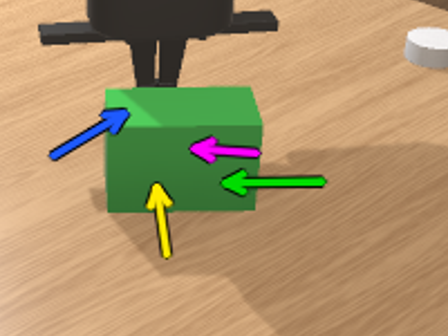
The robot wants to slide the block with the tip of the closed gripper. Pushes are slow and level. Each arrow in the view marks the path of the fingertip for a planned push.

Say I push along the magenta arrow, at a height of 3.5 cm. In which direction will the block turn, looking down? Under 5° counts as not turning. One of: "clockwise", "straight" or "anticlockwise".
straight
